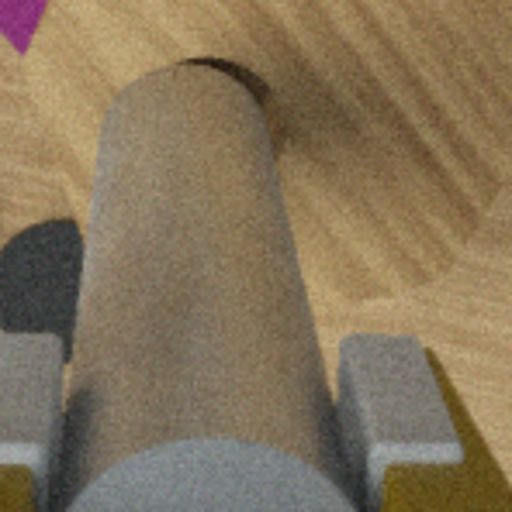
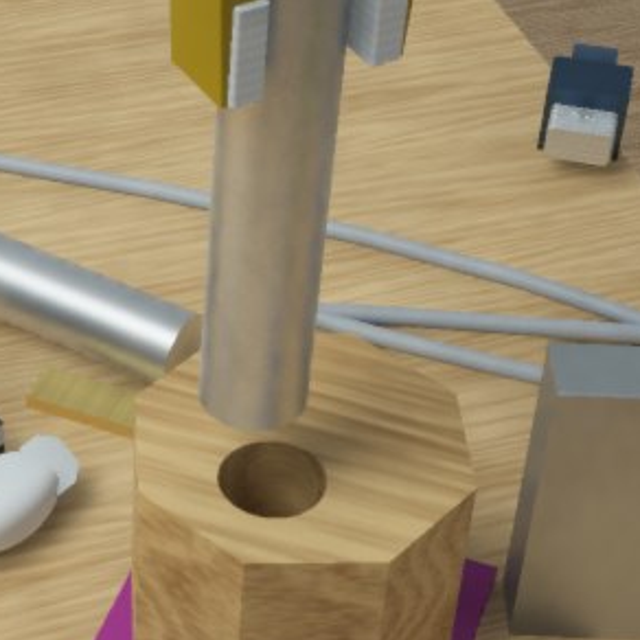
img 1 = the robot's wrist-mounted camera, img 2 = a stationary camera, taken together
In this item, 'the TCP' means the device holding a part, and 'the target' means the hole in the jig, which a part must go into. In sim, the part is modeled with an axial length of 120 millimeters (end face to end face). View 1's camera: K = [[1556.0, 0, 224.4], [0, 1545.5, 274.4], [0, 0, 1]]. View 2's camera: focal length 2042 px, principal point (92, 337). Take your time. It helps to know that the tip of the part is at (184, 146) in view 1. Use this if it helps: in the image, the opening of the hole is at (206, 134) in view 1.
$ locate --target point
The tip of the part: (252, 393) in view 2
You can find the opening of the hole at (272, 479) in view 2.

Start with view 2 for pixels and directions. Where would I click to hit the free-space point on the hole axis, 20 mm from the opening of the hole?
(276, 418)

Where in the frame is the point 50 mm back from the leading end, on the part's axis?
(267, 222)

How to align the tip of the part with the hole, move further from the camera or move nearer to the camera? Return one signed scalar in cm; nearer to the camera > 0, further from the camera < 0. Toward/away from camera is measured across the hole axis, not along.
0.22

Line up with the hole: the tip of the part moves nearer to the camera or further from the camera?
Nearer

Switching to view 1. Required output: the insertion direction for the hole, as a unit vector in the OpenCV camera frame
[-0.02, -0.36, 0.93]

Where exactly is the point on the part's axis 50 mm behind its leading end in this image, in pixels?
(190, 264)

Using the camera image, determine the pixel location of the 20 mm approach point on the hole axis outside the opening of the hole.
(207, 169)

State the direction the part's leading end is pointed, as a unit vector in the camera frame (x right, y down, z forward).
[-0.04, -0.36, 0.93]

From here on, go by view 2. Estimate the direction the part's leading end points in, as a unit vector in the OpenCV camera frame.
[-0.01, 0.76, 0.65]

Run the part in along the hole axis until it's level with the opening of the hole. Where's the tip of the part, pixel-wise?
(247, 470)

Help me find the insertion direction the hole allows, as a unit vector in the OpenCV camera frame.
[0.00, 0.76, 0.65]

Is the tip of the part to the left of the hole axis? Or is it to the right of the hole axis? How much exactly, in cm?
Left, 0.59 cm

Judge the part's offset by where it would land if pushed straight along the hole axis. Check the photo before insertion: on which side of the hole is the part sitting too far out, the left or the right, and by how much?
The left, 5.9 mm

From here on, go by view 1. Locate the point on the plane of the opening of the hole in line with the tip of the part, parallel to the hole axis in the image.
(184, 103)

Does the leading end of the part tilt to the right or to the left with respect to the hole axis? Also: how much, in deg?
Left, 1°
